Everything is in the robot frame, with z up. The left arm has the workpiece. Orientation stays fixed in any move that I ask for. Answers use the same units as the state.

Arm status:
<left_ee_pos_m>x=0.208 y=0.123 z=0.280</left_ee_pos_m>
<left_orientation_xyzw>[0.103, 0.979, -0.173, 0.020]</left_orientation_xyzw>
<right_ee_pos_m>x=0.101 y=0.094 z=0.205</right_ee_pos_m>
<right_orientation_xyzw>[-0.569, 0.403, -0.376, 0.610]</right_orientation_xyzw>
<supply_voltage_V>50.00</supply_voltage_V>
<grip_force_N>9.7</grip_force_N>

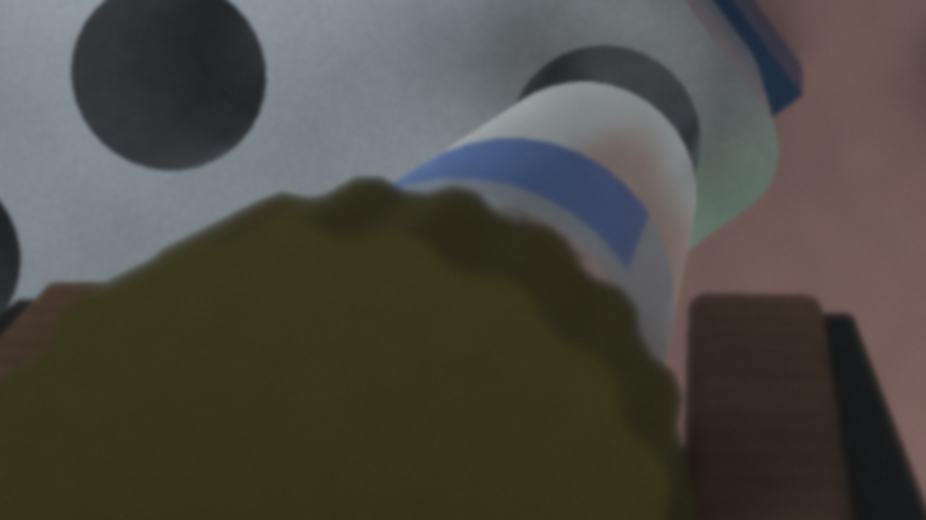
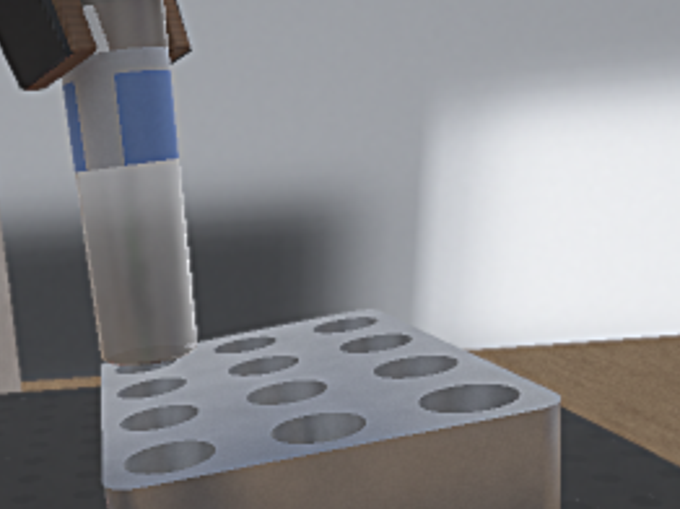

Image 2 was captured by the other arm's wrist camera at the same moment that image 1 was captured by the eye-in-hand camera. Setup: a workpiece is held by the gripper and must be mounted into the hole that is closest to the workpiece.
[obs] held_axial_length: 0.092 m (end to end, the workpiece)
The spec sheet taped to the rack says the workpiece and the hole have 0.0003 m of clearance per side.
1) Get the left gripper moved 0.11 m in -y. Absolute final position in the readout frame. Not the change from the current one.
x=0.208 y=0.013 z=0.280
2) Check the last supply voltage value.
50.00 V
